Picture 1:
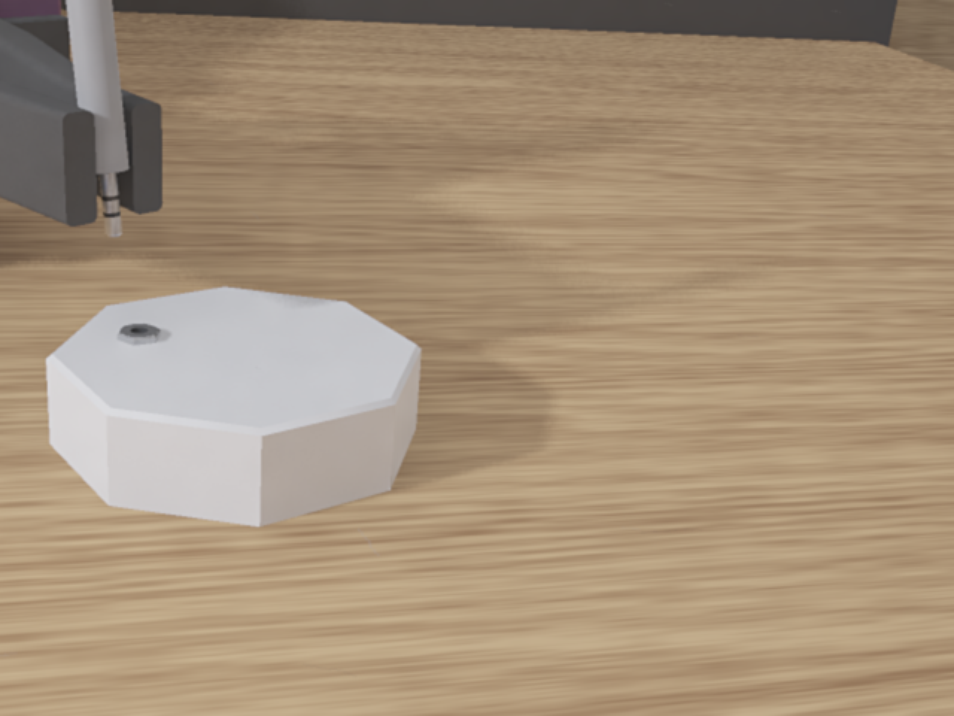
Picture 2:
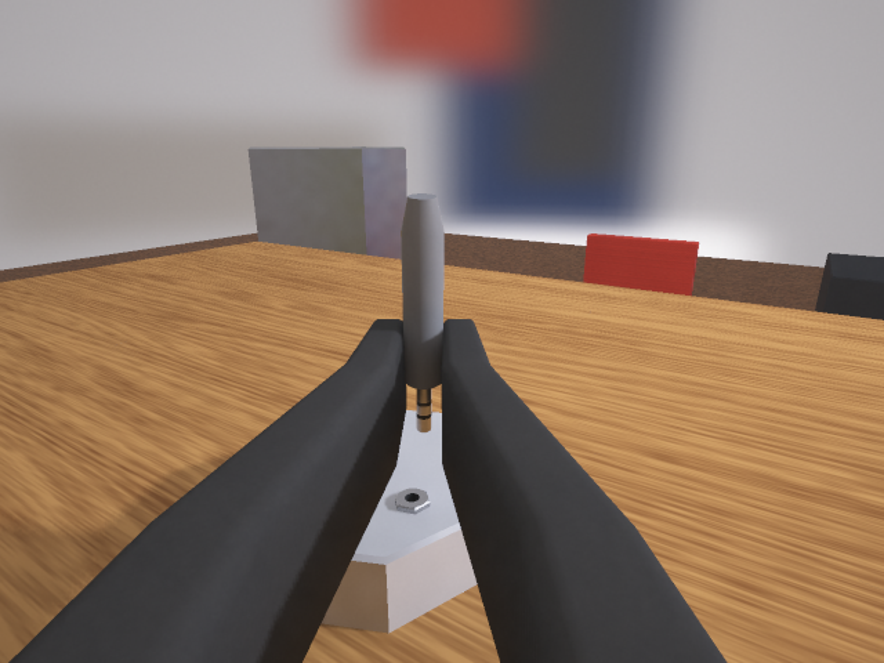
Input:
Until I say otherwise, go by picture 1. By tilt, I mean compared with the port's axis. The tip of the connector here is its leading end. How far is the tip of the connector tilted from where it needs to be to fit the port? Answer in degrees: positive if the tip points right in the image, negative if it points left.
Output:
+4°
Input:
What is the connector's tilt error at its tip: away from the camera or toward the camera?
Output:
The tip is off by 5° toward the camera.
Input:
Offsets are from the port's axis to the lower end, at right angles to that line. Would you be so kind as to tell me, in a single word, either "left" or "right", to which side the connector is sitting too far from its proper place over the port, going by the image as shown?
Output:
left
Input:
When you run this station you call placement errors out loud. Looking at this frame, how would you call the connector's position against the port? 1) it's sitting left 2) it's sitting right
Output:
1
